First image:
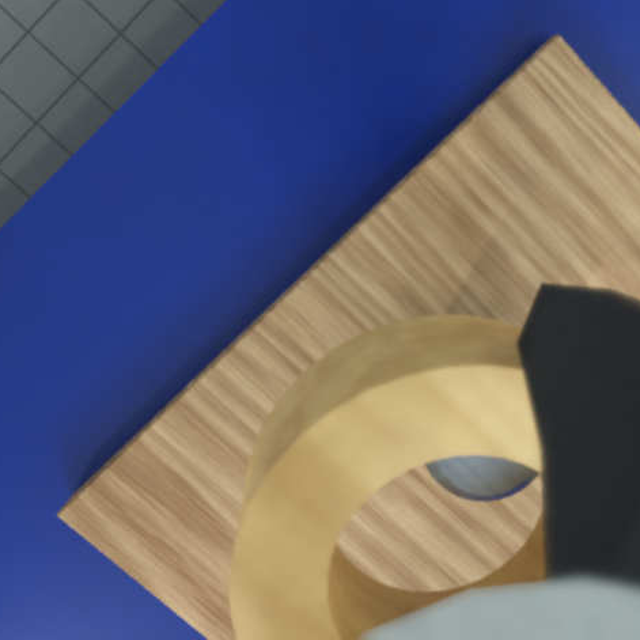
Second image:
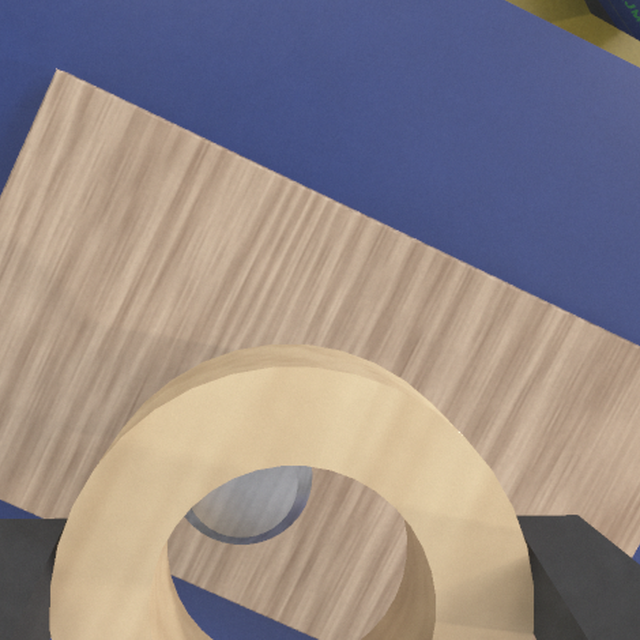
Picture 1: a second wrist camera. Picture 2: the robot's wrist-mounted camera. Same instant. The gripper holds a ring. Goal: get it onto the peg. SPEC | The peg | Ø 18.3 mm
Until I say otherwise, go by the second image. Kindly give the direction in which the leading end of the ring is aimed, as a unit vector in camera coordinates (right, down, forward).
[-0.01, -0.01, 1.00]
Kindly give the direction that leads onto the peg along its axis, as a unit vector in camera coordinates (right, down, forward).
[-0.02, -0.11, 0.99]
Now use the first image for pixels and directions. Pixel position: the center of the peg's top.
(487, 447)
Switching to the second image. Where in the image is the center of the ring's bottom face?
(287, 545)
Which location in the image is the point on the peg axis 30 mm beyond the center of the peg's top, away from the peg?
(234, 619)
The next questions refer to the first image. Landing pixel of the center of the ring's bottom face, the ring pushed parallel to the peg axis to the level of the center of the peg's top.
(436, 472)
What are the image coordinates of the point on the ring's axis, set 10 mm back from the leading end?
(451, 539)
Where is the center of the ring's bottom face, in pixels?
(438, 493)
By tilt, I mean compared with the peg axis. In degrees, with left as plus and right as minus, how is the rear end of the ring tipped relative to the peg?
-5°
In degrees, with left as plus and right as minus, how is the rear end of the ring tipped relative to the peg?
-5°
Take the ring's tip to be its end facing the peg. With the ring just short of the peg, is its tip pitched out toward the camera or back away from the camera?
Out toward the camera
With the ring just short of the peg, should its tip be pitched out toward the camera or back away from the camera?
Back away from the camera
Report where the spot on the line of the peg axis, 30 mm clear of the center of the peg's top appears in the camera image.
(521, 584)
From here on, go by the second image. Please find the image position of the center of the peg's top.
(241, 484)
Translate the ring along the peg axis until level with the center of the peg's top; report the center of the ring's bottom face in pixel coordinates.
(285, 523)
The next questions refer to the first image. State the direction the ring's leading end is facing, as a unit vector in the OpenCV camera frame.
[-0.17, -0.23, 0.96]
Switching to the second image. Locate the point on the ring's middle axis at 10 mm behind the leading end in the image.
(290, 580)
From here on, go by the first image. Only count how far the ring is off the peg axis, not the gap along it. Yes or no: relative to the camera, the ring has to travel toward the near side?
Yes
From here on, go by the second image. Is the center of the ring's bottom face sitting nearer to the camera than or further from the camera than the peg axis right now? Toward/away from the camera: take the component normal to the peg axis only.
Further
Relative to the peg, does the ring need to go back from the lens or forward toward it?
Forward toward the lens, 5 mm.
